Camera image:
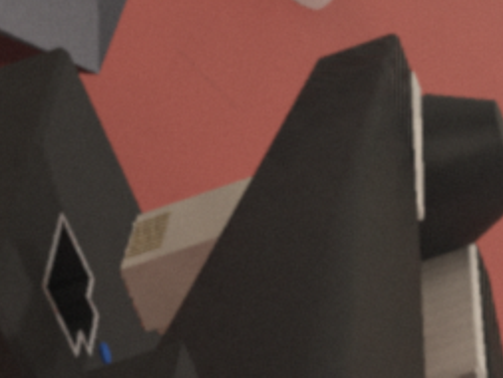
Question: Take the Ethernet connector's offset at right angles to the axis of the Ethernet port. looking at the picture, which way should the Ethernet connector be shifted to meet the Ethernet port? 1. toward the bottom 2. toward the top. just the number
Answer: 2
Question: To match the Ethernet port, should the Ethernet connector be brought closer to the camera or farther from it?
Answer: Farther
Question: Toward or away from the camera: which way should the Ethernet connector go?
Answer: Away from the camera
